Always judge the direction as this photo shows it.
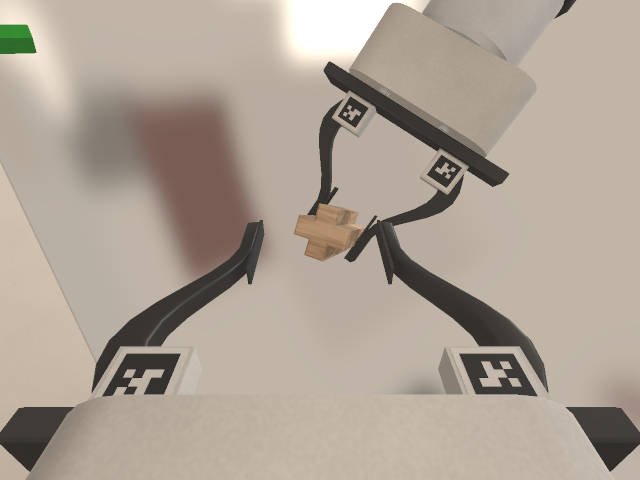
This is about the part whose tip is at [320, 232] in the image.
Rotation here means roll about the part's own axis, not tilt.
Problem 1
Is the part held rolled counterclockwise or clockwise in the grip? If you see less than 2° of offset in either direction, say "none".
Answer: Counterclockwise
